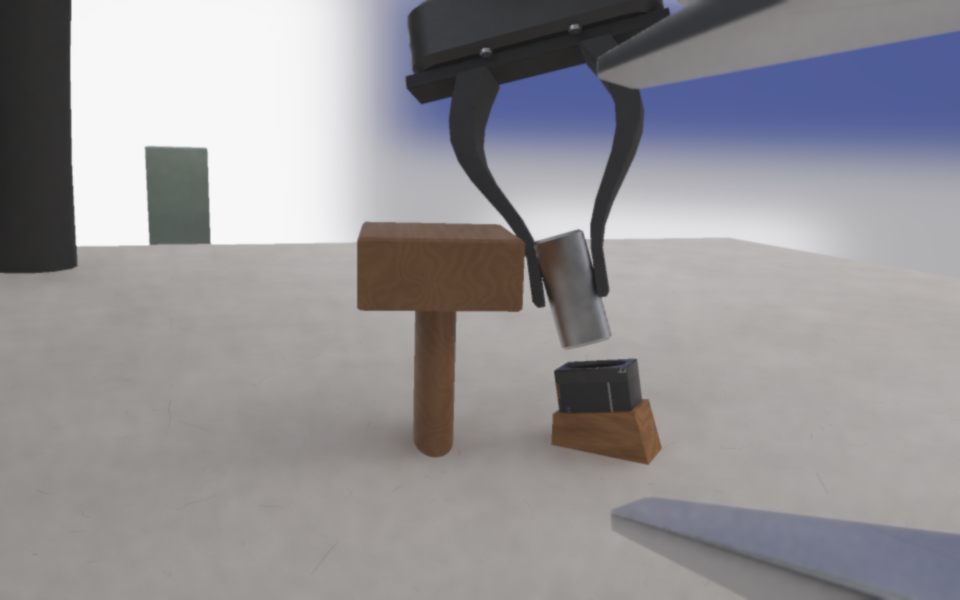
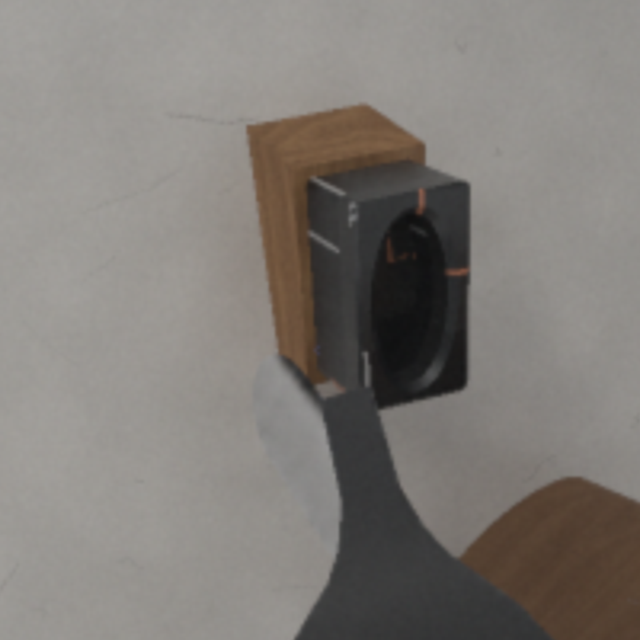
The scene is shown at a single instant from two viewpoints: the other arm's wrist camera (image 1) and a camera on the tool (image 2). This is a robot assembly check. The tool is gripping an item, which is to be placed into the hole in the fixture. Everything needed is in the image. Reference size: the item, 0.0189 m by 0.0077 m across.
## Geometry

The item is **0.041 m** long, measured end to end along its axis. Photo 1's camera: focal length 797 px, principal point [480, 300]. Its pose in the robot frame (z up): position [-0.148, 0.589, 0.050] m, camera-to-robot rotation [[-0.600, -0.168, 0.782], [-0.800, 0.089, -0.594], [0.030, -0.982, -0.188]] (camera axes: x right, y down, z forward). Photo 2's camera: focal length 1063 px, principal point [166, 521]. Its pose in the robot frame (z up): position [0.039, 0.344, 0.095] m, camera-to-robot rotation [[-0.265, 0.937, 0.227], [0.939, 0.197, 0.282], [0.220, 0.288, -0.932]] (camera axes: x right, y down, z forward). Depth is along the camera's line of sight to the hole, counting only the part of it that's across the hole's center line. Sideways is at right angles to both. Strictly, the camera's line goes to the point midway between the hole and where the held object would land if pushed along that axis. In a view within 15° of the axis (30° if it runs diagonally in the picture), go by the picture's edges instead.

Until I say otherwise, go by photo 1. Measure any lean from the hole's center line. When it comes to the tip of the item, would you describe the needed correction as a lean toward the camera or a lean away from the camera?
Away

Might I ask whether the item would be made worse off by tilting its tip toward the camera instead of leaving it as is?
Yes

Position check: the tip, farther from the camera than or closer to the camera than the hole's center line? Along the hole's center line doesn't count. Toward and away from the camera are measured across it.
farther

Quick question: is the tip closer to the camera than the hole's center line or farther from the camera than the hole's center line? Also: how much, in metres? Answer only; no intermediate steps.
farther, 0.0198 m

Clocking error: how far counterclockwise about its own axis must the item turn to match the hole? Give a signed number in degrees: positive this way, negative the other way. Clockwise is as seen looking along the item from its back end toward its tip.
-14

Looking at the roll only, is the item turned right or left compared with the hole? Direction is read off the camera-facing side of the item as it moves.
right

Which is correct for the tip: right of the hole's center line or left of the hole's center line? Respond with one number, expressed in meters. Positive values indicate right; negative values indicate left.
-0.0018

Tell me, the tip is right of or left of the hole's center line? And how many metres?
left, 0.0018 m

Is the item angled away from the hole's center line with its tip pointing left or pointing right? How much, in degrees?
right, 8 deg

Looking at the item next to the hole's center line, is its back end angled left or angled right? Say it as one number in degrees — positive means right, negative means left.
-8
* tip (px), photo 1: [587, 344]
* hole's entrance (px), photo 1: [595, 364]
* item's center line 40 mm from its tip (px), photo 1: [557, 237]
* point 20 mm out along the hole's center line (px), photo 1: [587, 306]
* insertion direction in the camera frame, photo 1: [0.14, 0.98, 0.10]
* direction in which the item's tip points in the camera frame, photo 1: [0.27, 0.96, 0.03]
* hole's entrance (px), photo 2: [415, 303]
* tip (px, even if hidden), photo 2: [286, 416]
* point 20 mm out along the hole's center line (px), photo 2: [504, 360]
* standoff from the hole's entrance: 0.0036 m
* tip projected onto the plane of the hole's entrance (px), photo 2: [275, 405]
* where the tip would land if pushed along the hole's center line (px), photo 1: [588, 354]
